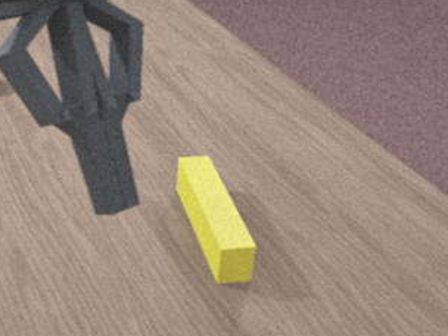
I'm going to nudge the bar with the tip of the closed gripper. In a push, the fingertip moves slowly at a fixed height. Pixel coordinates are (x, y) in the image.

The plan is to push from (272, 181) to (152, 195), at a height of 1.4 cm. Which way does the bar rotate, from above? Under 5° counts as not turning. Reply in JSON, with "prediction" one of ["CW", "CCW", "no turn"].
{"prediction": "CCW"}
